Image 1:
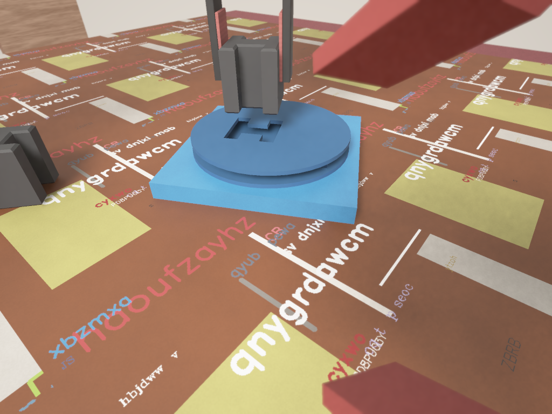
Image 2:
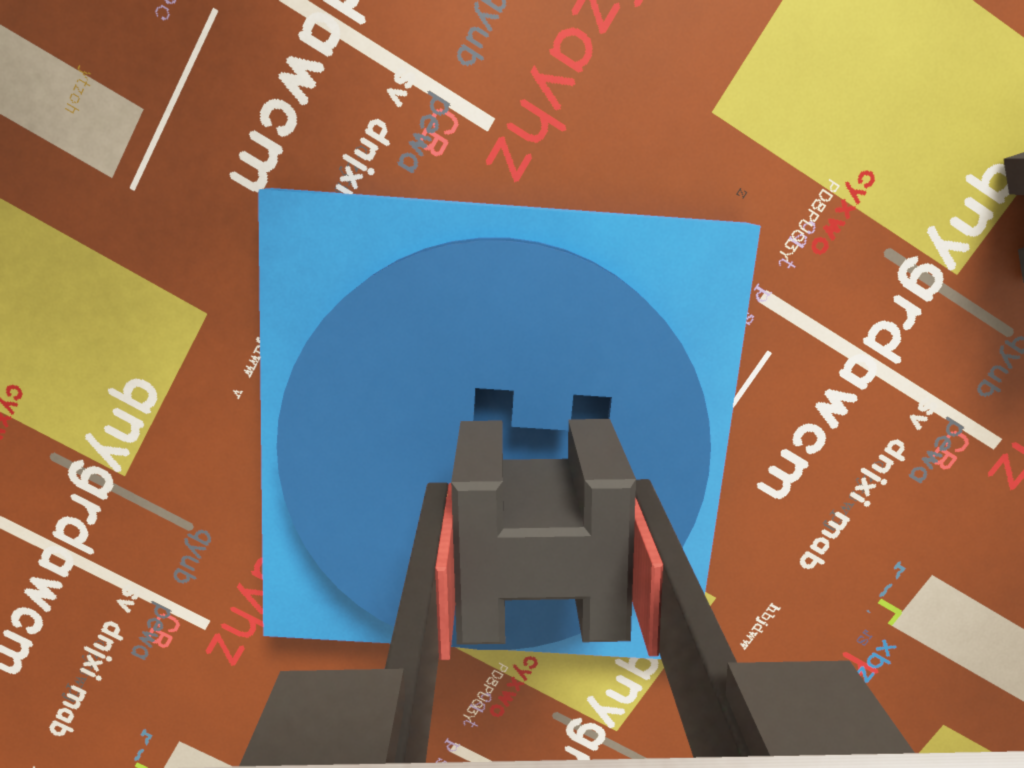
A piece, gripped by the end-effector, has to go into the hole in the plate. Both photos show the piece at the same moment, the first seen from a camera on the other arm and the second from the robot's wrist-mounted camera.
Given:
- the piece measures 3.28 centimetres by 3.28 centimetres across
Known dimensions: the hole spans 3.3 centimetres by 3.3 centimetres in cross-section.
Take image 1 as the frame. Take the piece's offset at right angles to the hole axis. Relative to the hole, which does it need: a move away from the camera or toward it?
toward

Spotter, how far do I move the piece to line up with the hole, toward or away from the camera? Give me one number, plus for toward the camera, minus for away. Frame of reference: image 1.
+0.9 mm

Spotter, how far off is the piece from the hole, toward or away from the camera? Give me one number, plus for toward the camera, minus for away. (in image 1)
-0.9 mm

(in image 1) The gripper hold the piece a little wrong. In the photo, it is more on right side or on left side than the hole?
Right side

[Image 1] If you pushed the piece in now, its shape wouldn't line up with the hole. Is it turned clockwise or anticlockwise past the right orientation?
It's turned anticlockwise past it.

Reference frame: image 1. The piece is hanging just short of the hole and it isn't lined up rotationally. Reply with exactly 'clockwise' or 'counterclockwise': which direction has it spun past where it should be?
counterclockwise

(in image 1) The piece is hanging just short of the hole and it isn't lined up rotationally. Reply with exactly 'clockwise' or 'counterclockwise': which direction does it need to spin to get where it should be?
clockwise
